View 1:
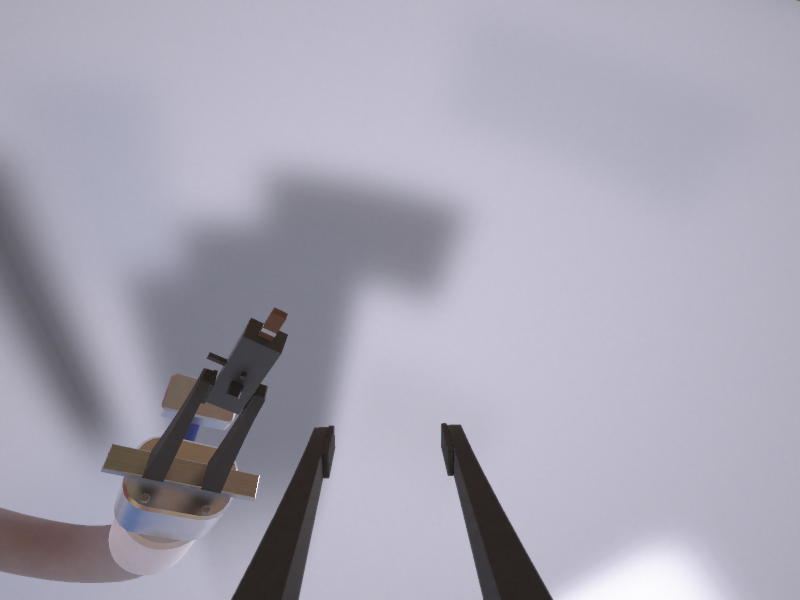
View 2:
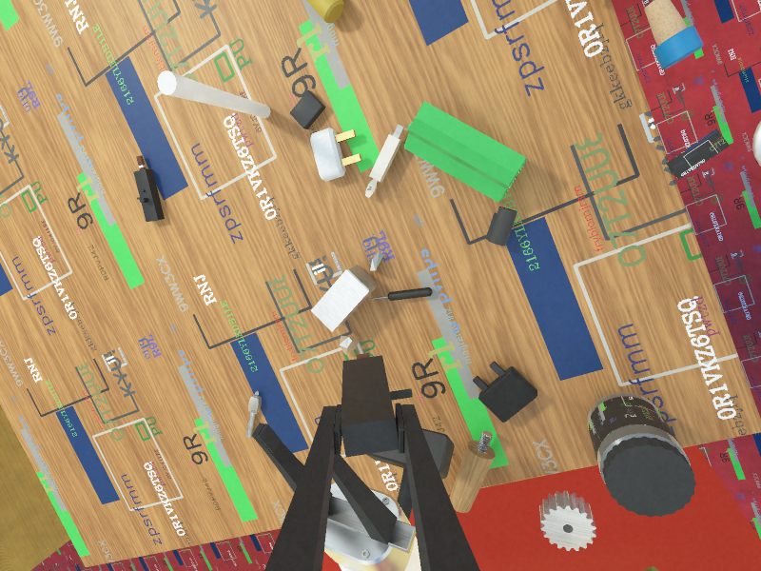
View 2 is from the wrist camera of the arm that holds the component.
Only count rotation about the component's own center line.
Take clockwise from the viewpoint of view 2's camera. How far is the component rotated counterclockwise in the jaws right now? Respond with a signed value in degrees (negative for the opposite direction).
7
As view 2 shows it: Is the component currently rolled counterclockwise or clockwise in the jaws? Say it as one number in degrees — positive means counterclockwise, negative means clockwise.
7
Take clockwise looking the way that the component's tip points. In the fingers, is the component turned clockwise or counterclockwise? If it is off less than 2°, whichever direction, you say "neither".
Counterclockwise
